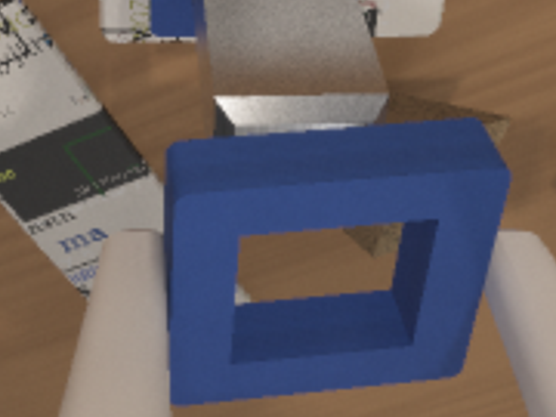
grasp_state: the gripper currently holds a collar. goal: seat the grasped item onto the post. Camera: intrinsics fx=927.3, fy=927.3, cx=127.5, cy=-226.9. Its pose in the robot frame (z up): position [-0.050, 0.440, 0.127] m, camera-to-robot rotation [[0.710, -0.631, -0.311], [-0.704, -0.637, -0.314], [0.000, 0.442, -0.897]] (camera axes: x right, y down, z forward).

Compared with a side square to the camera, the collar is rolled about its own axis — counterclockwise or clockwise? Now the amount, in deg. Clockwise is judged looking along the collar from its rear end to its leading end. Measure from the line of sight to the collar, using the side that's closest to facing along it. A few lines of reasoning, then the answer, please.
Across its leading end, its midline runs from [162, 251] to [459, 224]
Square to the camera, that would run from [168, 279] to [459, 195]
So it's rolled about 17° clockwise
Answer: 17 degrees clockwise
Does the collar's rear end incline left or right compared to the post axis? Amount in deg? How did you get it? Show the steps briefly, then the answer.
Leading end at [313, 237]
10 mm back along its center line: [342, 331]
If it were straight, that would be at [332, 332]
The difference has a component of 10.4 px right
At about 10.73 px/mm, that's 10.4 / 10.73 = 1.0 mm
Its rear end leans asin(1.0 / 10) = 6° that way, so its leading end points left
Answer: 6 degrees right
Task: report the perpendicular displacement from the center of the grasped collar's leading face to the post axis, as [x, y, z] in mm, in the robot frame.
[1.1, 1.7, 0.0]
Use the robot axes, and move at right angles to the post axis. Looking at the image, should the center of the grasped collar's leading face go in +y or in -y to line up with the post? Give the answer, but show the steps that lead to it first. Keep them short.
Move right ≈ 0.0 mm, along [0.85, -0.53, 0.00]
Move away from the camera ≈ -2.1 mm, along [-0.53, -0.85, 0.00]
y: 0.0 × -0.53 + -2.1 × -0.85 = 1.8 mm
Answer: +y
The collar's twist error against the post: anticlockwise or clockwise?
The twist error is clockwise.
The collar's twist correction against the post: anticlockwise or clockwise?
The twist correction is anticlockwise.
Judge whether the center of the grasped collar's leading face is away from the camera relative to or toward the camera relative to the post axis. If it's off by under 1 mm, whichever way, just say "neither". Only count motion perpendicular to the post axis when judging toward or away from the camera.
Away
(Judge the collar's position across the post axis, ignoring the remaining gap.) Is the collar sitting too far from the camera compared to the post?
Yes
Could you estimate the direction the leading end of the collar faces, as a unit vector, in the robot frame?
[-0.07, 0.07, -1.00]
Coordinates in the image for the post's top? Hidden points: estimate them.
[300, 172]
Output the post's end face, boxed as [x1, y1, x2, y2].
[231, 122, 373, 219]
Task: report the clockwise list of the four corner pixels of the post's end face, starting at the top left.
[234, 125], [373, 122], [362, 217], [231, 219]
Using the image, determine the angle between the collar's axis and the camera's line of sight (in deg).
55
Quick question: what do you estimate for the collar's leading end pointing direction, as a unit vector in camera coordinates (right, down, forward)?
[-0.10, -0.44, 0.89]
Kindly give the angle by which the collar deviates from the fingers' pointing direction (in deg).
6
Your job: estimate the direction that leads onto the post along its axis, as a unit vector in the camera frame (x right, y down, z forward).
[0.00, -0.44, 0.90]
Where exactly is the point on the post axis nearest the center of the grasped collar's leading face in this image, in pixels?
[310, 224]
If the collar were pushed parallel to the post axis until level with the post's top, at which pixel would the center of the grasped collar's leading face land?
[302, 185]
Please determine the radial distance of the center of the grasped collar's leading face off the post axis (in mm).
2.1
